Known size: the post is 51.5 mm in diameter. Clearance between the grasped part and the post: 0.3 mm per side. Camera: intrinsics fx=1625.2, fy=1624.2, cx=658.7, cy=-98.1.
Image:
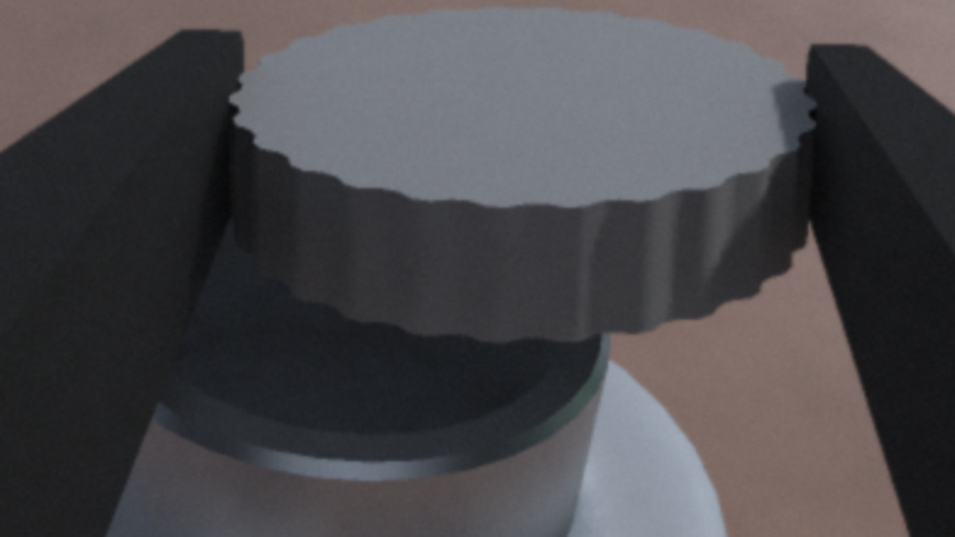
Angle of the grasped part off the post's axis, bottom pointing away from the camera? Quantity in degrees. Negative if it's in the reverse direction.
-6
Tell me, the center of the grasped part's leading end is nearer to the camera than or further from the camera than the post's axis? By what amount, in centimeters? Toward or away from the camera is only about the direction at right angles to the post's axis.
further, 0.6 cm
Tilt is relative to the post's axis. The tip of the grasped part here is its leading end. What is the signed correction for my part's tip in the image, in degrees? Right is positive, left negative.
-8°
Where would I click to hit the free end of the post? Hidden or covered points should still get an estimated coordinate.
(354, 294)
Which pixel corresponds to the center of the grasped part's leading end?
(524, 204)
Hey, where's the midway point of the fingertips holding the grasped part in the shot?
(527, 108)
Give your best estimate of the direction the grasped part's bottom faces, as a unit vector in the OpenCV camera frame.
[-0.05, 0.97, 0.22]
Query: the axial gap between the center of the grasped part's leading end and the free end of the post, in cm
1.0 cm
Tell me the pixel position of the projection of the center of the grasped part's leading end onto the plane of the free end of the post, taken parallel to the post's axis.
(508, 287)
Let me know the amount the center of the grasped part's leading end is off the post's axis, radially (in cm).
1.6 cm
